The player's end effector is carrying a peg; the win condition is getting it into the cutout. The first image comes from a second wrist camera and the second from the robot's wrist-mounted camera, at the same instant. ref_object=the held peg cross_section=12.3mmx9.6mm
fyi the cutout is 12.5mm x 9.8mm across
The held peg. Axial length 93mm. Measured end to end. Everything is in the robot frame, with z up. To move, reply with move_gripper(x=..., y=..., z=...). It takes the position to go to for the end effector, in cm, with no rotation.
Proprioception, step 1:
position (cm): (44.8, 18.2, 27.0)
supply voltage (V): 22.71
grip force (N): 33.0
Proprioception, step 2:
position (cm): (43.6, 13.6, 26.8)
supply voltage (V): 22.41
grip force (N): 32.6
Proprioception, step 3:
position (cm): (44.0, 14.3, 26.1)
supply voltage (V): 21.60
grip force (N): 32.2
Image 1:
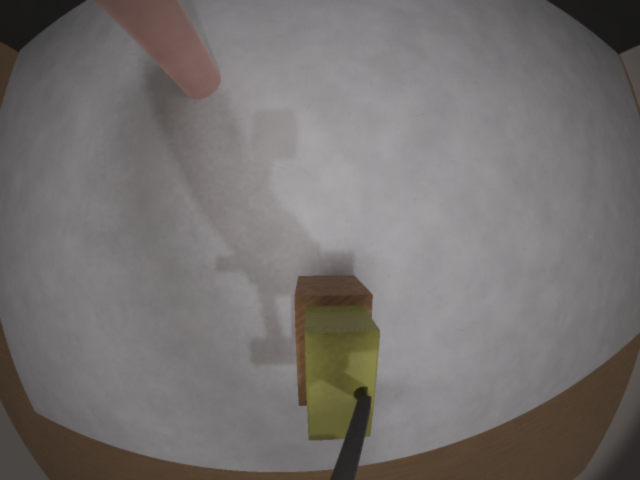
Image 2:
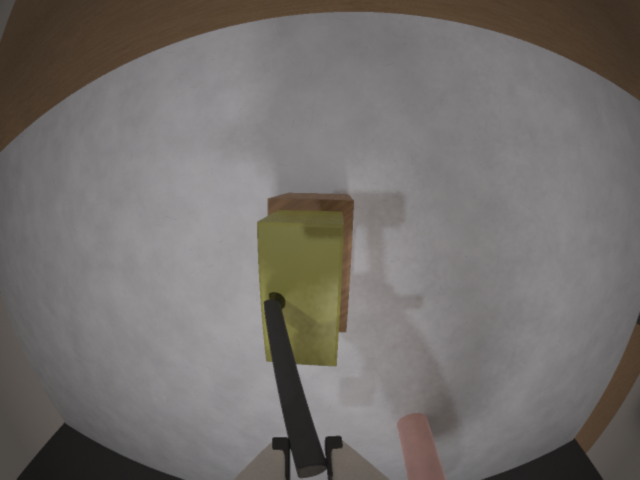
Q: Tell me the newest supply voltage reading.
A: 21.60 V

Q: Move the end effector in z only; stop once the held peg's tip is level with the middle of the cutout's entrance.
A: move_gripper(x=44.0, y=14.3, z=25.2)

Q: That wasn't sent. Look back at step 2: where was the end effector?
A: (43.6, 13.6, 26.8)

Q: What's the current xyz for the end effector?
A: (44.0, 14.3, 26.1)
